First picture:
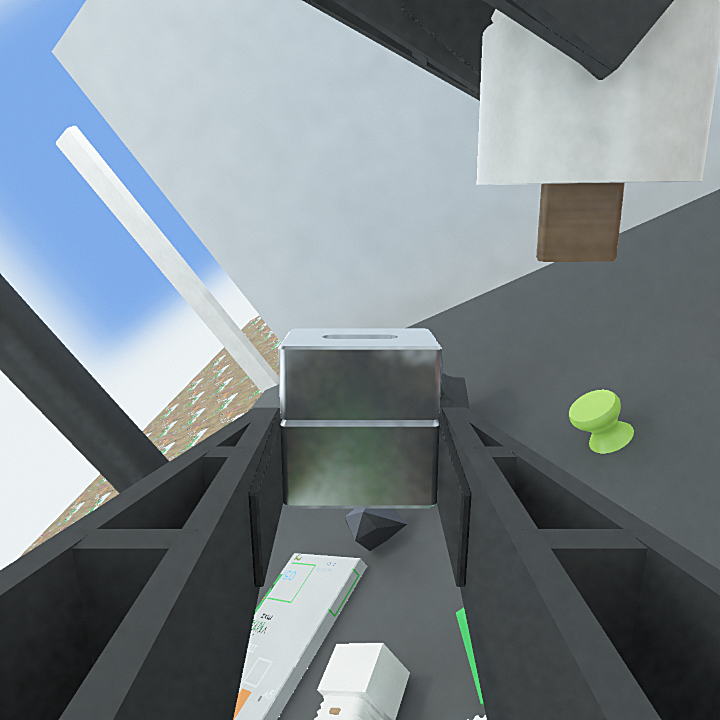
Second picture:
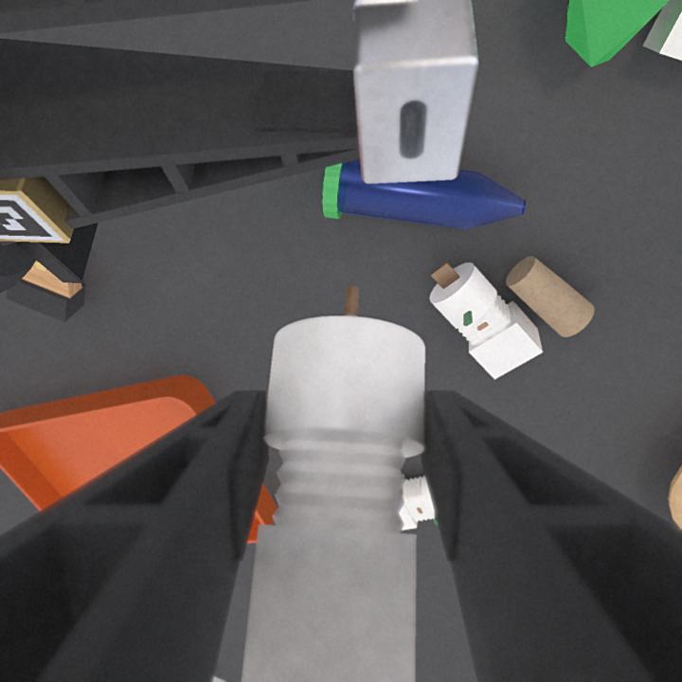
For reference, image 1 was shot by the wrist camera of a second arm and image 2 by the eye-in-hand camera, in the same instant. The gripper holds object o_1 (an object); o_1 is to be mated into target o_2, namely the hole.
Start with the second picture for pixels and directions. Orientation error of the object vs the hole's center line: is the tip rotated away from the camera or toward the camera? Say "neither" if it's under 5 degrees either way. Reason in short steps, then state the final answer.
Tip at [352, 297]
50 mm back along its center line: [333, 616]
If it were straight, that would be at [354, 617]
The difference has a component of 0.6 px toward the camera
At about 0.91 px/mm, that's 0.6 / 0.91 = 0.7 mm
Its rear end leans asin(0.7 / 50) = 1° that way, so its tip points away from the camera
Answer: neither

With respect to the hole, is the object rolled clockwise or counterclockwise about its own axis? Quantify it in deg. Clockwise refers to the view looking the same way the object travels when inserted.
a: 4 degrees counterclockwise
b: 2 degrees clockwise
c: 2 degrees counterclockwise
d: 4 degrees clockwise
d

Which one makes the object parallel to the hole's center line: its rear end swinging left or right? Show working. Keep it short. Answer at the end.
Tip at [352, 297]
50 mm back along its center line: [333, 616]
If it were straight, that would be at [354, 617]
The difference has a component of 20.3 px left
At about 7.07 px/mm, that's 20.3 / 7.07 = 2.9 mm
Its rear end leans asin(2.9 / 50) = 3° that way, so its tip points right
Answer: right

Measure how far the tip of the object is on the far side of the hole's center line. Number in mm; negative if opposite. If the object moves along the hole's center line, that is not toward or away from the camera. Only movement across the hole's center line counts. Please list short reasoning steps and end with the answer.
The second picture: tip at [352, 297], hole at [412, 131]
The first picture: tip at [575, 260], hole at [360, 336]
Let g be the gap along the axis, d the offset away from the second picture's camera, and s the offset to the right in the second picture
s ≈ -9.8 mm
In the second picture it looks 25.9 mm out along the axis: 0.75 g + 0.66 d + 0.05 s = 25.9
In the first picture it looks 26.9 mm across the axis (right is positive): 1.0 d = 26.9
Solving: g = 11.5 mm, d = 26.9 mm
Answer: 26.9
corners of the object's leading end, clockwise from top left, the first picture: [536, 260], [610, 259], [615, 261], [540, 261]
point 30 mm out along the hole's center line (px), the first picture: [360, 116]
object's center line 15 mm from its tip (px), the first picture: [587, 132]
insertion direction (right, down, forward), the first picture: [0.00, 0.97, 0.22]
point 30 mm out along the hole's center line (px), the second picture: [424, 338]
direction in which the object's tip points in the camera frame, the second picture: [0.06, -0.93, 0.37]
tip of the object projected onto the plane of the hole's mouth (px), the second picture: [351, 240]
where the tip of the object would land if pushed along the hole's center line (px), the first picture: [568, 350]
